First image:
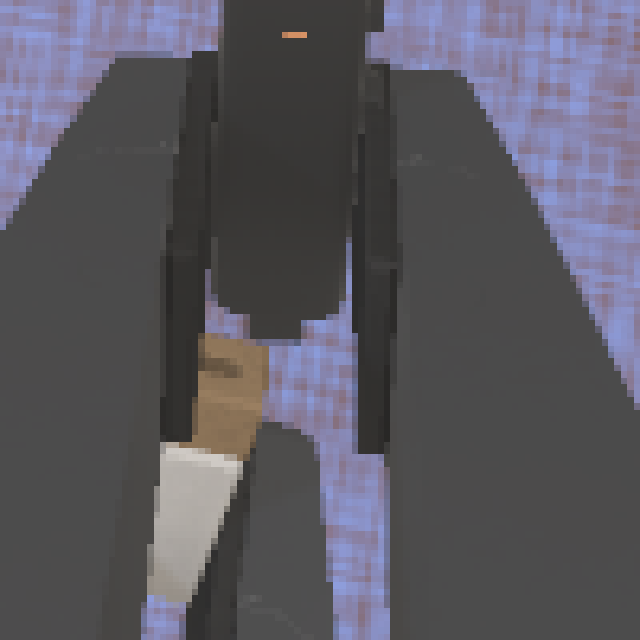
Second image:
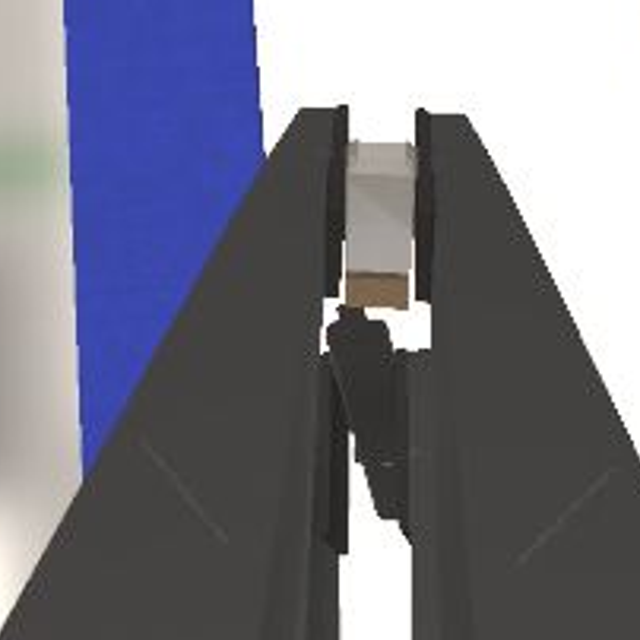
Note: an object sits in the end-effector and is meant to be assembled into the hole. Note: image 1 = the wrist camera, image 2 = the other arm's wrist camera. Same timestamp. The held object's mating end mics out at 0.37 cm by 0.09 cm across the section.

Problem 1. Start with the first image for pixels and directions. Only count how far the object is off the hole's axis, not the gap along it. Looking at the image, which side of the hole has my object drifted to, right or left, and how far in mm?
Right, 3.2 mm
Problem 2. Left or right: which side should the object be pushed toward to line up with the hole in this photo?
left
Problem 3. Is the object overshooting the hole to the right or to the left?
right
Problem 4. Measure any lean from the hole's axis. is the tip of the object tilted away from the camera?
yes
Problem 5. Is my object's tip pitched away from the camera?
Yes.
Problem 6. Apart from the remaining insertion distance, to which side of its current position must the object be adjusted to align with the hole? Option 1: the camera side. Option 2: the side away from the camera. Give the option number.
1
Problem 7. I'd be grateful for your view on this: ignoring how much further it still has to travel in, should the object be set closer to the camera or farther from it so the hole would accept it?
closer
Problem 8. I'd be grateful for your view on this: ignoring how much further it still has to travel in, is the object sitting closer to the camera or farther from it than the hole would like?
farther
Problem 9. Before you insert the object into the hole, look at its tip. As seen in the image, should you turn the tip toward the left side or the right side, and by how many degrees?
The left side, 10 degrees
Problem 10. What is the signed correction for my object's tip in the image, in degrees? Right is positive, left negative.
-10°
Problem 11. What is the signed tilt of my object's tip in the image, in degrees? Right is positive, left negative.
10°
